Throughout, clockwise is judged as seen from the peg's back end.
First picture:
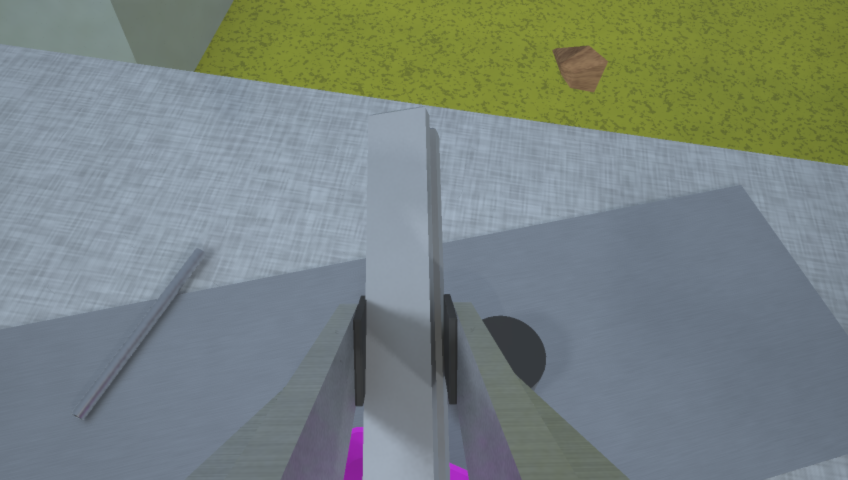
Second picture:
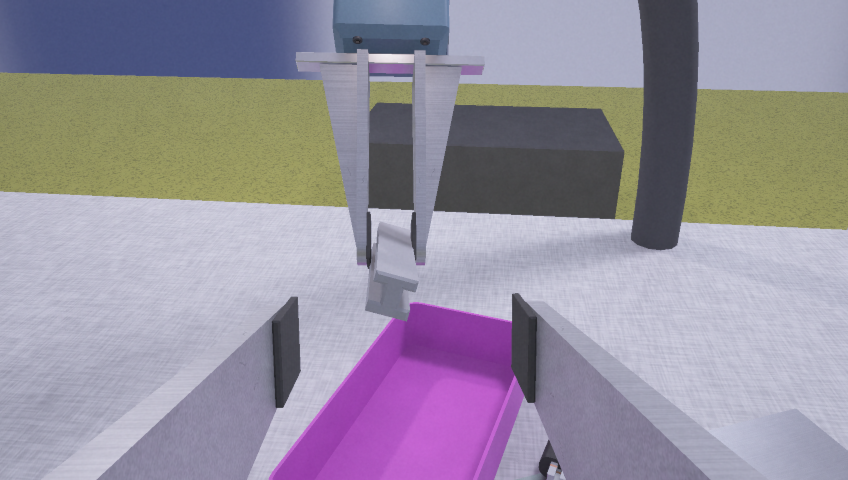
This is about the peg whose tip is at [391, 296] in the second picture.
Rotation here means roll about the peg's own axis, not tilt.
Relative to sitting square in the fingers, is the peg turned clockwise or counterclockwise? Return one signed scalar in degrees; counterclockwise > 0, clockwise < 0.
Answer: 16
